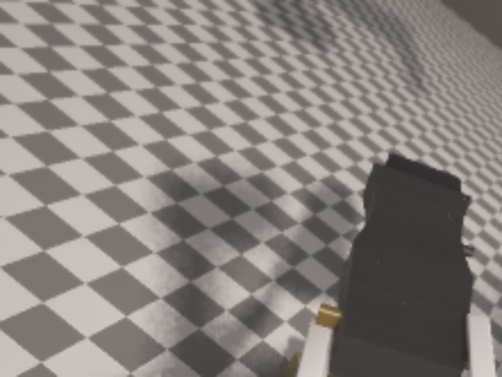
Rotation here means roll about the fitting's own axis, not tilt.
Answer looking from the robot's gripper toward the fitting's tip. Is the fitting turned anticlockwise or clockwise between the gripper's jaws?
clockwise
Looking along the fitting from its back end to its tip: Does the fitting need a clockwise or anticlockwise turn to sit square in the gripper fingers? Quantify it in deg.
anticlockwise, 20 degrees
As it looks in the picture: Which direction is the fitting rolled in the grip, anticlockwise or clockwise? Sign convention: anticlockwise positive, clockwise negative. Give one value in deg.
-20
